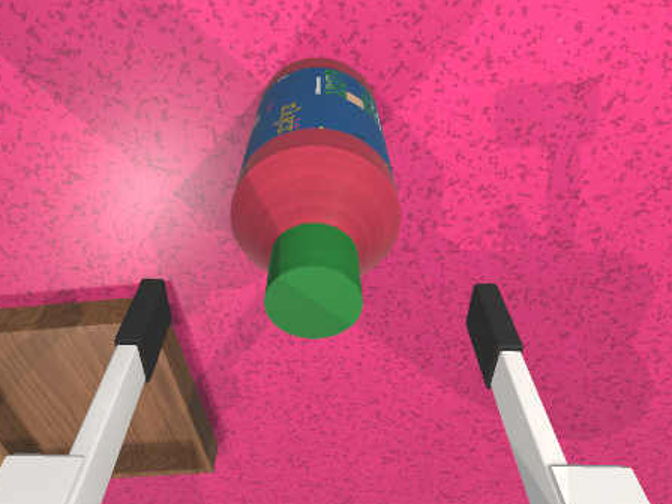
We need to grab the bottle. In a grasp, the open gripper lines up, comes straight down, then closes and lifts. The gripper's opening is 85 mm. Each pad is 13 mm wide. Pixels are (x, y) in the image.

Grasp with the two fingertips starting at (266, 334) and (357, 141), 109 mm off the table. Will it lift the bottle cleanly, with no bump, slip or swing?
Yes.
